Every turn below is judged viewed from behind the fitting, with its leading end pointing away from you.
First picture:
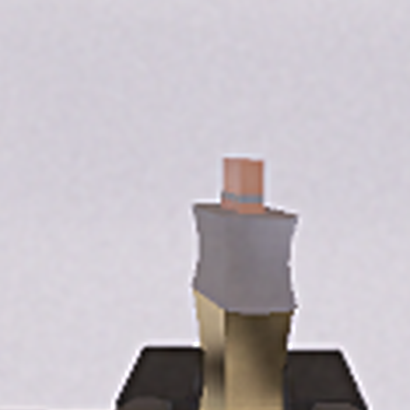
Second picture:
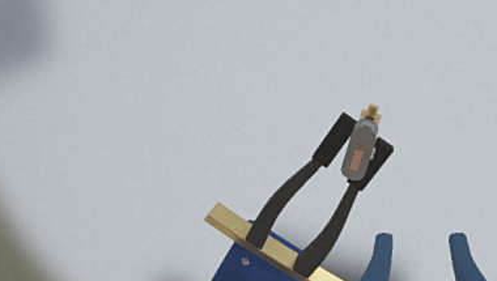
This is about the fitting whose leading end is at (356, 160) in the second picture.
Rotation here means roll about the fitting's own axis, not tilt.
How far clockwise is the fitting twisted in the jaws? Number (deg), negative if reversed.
18
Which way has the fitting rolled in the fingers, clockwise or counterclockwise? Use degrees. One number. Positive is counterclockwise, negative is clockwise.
-18
